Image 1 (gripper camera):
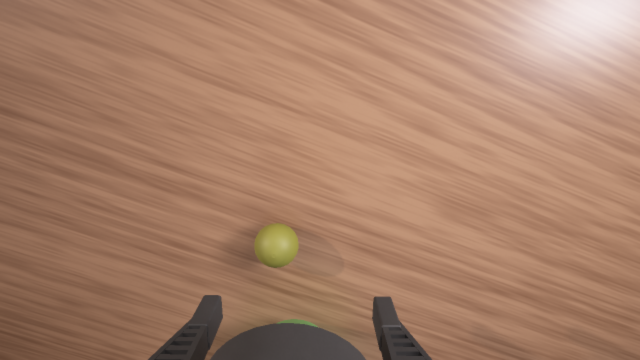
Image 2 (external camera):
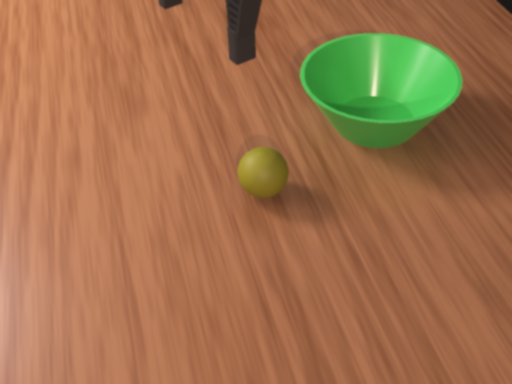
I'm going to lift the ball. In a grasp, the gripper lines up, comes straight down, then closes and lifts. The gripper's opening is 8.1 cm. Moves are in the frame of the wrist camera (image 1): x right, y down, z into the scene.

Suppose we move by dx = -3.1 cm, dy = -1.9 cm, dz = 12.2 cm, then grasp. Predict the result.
It's held firmly, and lifts cleanly.
